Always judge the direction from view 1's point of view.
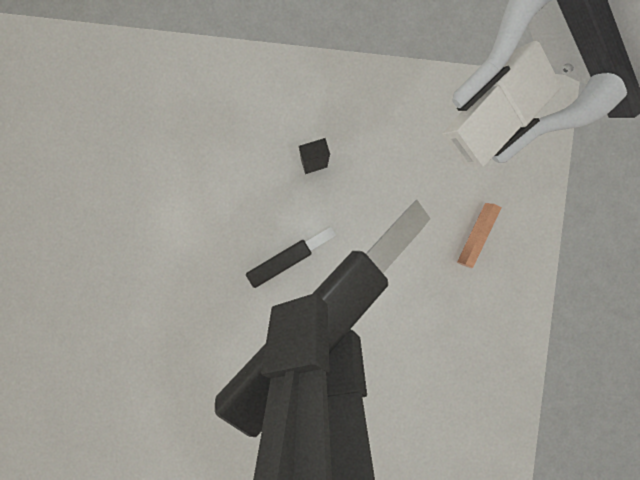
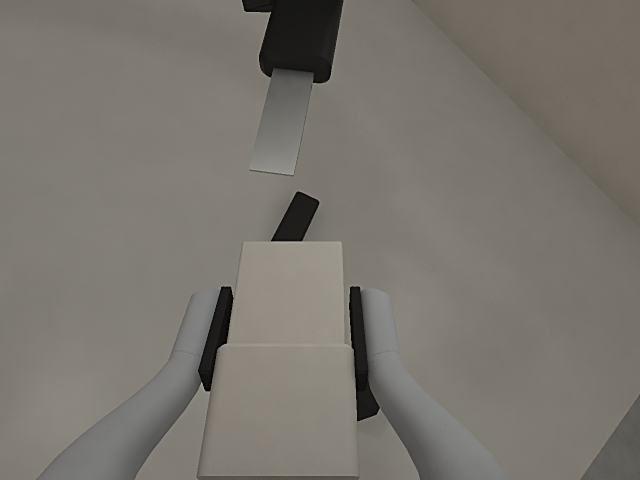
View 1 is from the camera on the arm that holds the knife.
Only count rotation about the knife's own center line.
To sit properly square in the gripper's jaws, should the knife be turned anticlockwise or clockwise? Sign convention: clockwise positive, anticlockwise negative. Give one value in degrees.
22
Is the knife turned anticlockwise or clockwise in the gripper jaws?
anticlockwise
